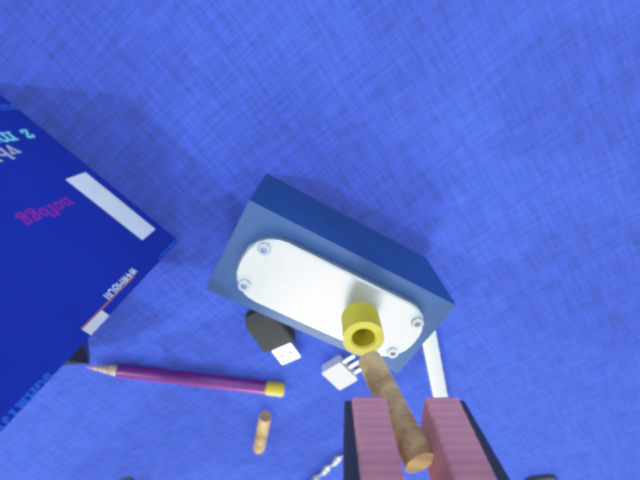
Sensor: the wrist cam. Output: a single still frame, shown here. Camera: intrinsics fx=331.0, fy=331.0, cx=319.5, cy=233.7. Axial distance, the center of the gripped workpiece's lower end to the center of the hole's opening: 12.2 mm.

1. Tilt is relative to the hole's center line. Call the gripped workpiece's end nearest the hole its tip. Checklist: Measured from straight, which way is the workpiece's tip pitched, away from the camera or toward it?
The tip is pitched 7.9° toward the camera.
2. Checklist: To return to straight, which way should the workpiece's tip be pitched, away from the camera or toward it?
The tip should be pitched 7.9° away from the camera.
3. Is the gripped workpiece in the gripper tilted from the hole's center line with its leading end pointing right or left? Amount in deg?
left, 13.7 degrees
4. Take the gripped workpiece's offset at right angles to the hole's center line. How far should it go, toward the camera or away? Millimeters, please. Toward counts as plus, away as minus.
-2.6 mm
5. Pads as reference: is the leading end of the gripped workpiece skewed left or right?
left
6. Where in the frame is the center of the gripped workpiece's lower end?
[369, 359]
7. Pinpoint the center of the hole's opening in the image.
[363, 338]
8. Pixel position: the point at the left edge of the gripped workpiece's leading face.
[358, 363]
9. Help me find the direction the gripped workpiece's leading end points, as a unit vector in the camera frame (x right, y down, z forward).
[-0.26, -0.46, 0.85]
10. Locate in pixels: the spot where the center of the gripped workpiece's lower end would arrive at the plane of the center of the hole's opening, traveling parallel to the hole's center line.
[364, 332]
